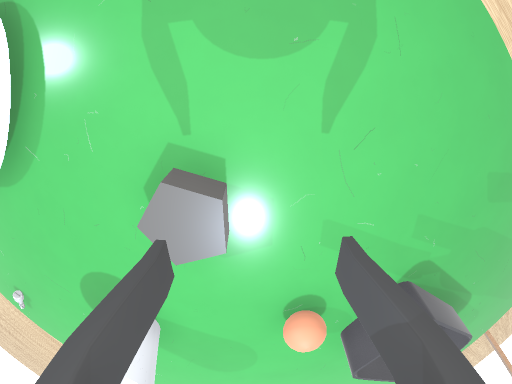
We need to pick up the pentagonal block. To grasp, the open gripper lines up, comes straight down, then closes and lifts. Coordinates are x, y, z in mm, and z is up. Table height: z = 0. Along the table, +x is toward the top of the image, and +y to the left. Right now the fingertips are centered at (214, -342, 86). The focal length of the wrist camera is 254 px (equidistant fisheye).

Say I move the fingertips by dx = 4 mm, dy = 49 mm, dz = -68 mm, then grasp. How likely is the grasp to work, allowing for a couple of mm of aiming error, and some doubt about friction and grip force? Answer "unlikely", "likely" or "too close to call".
likely

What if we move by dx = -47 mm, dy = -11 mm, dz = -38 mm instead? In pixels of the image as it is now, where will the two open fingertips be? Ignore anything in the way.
(211, 278) and (326, 274)
